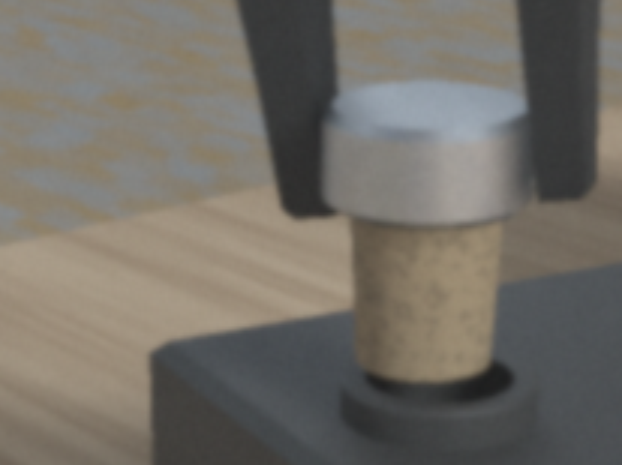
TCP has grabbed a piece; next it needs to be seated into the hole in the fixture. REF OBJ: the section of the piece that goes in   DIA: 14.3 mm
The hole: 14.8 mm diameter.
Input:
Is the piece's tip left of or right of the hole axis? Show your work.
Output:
Leading end at [422, 356], hole at [439, 376]
Gap along the axis ≈ 1.7 mm
Pushed straight in, it lands at [421, 373]
Its miss has a component of 17.7 px left
Scale that way ≈ 10.26 px/mm
Offset = 17.7 / 10.26 = 1.7 mm
Answer: Left
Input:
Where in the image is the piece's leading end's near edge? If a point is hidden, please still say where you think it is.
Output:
[421, 381]
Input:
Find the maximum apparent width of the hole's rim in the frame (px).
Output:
151
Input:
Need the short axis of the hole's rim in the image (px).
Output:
54
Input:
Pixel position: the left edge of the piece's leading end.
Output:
[355, 355]
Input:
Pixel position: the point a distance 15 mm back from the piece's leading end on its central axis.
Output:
[426, 208]
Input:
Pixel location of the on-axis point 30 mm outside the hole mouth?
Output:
[450, 70]
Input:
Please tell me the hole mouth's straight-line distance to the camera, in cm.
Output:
21.4 cm
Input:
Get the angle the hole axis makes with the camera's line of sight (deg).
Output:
69
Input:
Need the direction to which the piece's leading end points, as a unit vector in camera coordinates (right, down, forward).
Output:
[0.02, 0.90, 0.44]
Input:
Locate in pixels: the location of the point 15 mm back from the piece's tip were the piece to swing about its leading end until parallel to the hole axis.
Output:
[427, 208]
